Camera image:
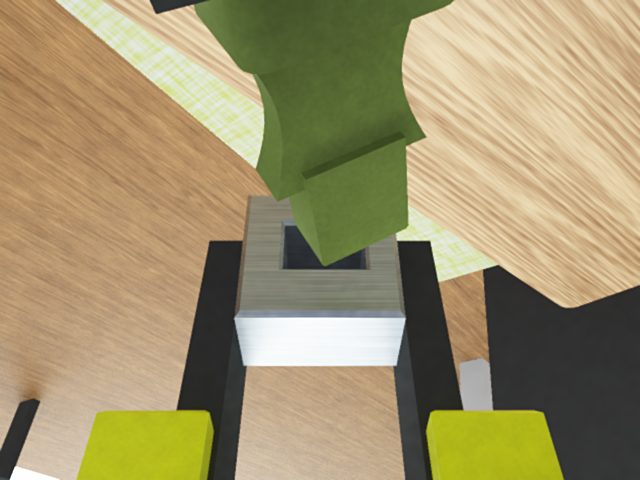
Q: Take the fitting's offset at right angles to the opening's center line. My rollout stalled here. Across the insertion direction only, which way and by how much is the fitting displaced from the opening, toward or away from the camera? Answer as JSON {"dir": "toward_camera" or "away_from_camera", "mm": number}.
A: {"dir": "toward_camera", "mm": 11.3}

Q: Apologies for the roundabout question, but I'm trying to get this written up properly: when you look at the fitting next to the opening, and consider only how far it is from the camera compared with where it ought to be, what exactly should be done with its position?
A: Move it farther from the camera

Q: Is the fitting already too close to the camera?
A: Yes

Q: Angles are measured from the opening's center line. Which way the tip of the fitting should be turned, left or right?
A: It should be turned to the left.

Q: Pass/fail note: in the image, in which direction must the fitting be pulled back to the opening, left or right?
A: Left

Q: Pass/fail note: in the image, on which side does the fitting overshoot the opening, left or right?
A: Right

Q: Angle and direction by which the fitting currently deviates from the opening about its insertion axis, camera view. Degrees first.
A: 26° counterclockwise
